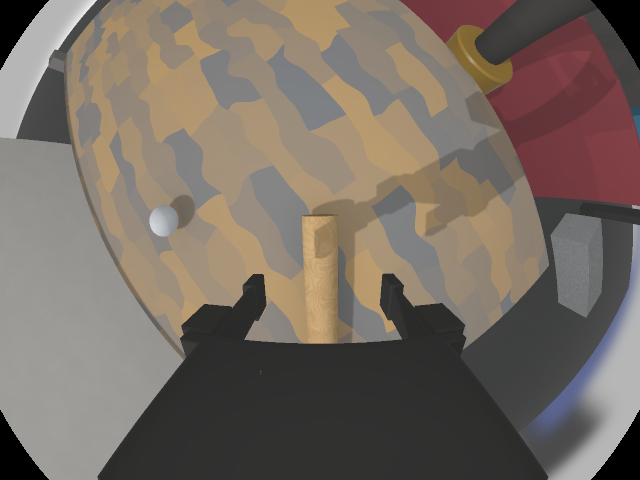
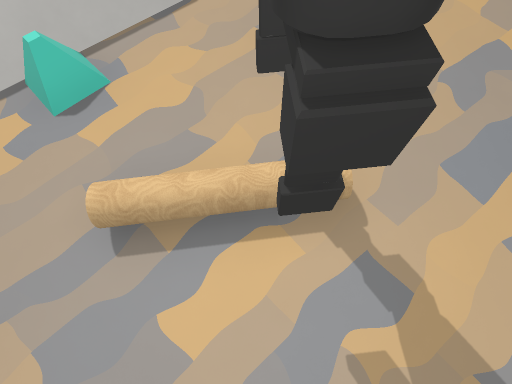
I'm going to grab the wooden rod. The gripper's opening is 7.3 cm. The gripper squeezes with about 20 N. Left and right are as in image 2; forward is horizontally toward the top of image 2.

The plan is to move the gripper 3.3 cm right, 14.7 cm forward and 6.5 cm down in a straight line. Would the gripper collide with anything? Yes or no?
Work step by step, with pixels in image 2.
Path of the gripper's tip: (289, 127) to (312, 42)
Height above the table: 7.7 cm to 1.2 cm
After 12.4 cm, a finger hits the ball at (305, 18).
Answer: Yes
